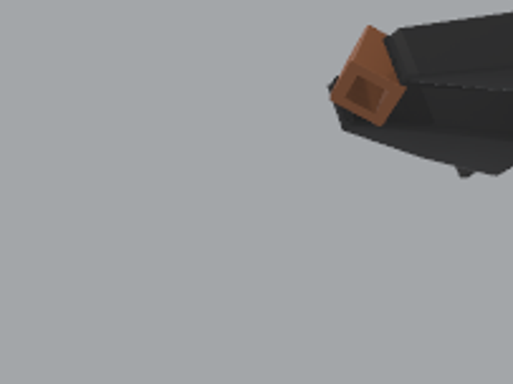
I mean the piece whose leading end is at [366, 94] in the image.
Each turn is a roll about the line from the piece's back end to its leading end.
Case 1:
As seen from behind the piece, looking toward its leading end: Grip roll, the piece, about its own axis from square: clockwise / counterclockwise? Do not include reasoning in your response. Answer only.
clockwise

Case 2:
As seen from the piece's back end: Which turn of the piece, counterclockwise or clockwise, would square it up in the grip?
counterclockwise

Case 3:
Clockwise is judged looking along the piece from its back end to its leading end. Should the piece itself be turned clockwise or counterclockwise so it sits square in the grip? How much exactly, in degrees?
counterclockwise, 17°

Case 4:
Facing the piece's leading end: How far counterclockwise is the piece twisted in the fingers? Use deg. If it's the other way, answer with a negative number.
17
